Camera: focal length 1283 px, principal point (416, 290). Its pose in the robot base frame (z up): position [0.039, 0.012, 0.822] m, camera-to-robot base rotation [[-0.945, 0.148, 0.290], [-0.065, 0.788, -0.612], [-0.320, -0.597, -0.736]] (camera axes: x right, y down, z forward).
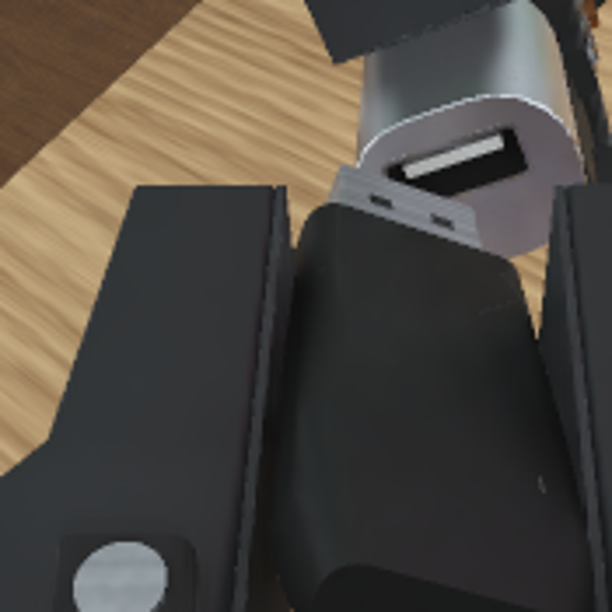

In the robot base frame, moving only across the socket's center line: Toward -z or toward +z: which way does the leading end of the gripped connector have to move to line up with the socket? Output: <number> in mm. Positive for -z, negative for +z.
5
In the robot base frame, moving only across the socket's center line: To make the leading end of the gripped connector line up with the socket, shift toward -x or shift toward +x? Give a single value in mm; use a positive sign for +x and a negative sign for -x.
-4
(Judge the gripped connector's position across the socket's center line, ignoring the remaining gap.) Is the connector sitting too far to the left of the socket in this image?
Yes
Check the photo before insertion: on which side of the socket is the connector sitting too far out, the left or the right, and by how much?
The left, 5 mm
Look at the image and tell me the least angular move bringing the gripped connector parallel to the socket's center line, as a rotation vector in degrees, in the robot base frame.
[-7, 0, -6]
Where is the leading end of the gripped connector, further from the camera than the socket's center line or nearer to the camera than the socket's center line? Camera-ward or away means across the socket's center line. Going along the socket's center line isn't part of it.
nearer
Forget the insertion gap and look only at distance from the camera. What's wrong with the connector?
Too close to the camera.
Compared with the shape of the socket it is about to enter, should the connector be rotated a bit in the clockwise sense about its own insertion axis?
No
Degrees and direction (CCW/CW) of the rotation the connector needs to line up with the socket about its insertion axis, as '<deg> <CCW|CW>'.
43 CCW
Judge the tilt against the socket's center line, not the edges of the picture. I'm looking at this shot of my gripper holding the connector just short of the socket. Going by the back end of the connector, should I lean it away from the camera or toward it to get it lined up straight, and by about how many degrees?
Away from the camera, 8°
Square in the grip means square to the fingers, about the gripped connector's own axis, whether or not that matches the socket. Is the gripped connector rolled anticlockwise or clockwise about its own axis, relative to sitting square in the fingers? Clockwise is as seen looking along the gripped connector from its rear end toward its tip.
clockwise
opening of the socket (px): (456, 169)
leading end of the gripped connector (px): (398, 207)
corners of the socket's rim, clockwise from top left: (383, 167), (512, 124), (529, 170), (404, 211)
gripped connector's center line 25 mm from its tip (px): (415, 355)
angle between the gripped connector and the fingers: 22 degrees
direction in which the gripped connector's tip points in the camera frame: [-0.06, -0.46, 0.89]
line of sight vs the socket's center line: 30 degrees
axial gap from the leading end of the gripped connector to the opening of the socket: 12 mm
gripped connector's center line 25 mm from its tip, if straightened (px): (393, 399)
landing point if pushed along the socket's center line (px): (400, 139)
